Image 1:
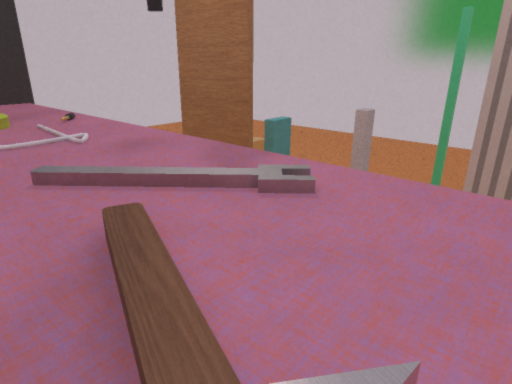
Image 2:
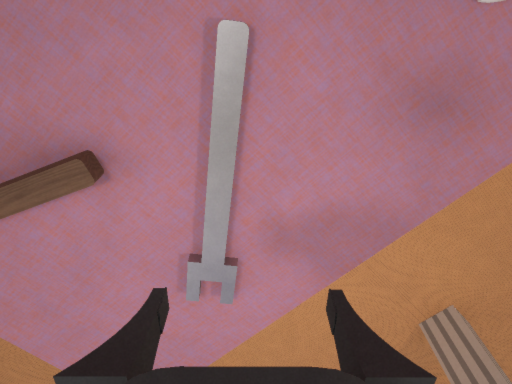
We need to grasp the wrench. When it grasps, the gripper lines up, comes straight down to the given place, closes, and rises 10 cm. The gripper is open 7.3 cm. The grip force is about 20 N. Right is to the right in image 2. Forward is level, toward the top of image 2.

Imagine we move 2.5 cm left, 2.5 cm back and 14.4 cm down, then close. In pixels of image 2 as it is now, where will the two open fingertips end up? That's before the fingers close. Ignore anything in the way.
[178, 198] and [262, 199]

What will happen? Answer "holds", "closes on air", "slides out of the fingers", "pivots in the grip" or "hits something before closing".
holds
